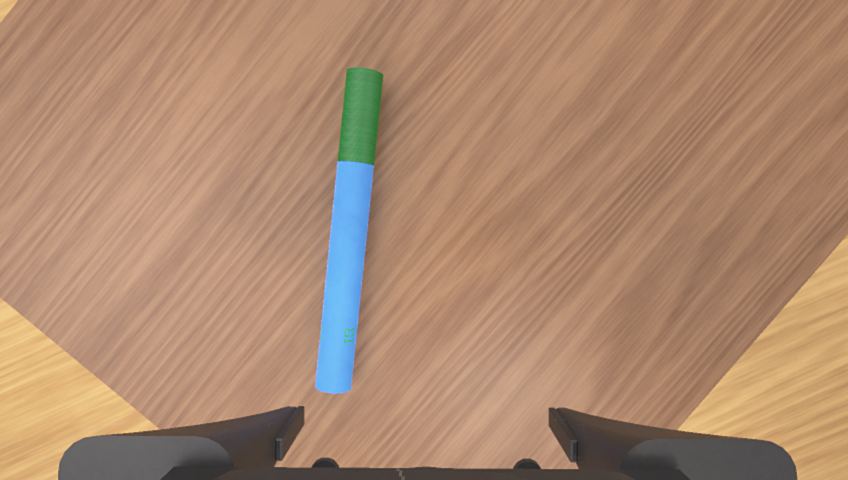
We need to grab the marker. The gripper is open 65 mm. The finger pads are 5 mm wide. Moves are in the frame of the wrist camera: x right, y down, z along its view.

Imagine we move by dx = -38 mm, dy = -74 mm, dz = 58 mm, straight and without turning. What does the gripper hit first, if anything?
Nothing
